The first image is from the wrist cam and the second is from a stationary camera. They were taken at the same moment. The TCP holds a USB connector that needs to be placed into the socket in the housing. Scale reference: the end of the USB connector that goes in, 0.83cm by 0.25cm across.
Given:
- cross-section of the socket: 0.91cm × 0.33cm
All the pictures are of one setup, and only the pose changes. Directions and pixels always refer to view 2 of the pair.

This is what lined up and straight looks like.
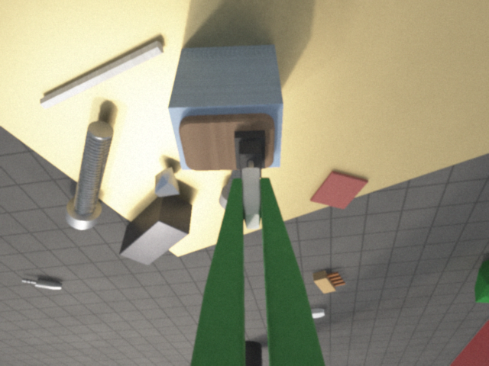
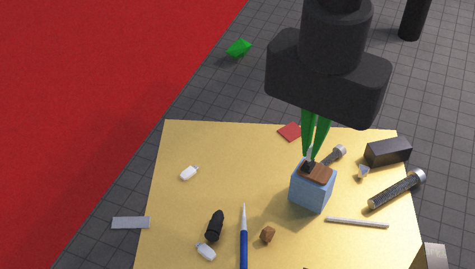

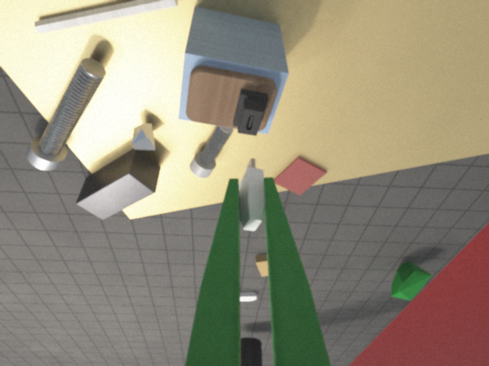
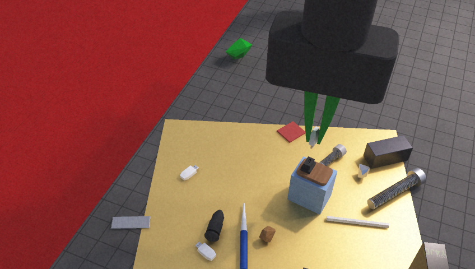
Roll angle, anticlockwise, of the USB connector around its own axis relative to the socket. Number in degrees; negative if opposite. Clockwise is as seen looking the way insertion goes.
-5
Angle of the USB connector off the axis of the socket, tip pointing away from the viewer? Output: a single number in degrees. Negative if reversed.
-9
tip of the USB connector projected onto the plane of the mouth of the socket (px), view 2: (309,160)

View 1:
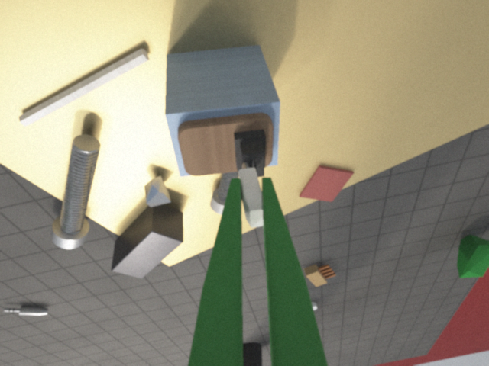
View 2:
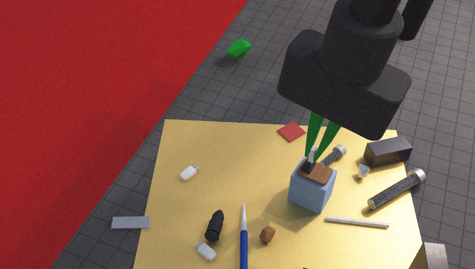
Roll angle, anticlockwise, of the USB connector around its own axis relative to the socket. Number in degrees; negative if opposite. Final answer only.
0
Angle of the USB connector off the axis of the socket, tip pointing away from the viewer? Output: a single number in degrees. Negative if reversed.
5
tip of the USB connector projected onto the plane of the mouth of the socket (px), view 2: (312,162)

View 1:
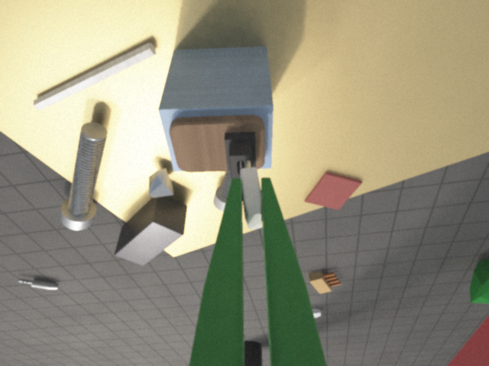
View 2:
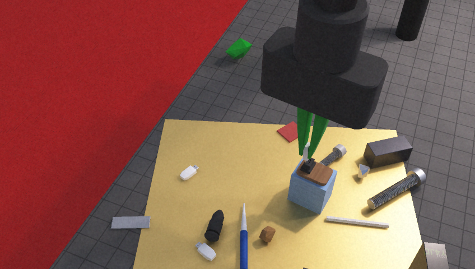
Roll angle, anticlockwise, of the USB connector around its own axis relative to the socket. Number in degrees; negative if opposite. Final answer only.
0
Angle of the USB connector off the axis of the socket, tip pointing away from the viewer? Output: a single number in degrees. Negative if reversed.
-1
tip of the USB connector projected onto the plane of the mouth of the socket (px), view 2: (306,160)
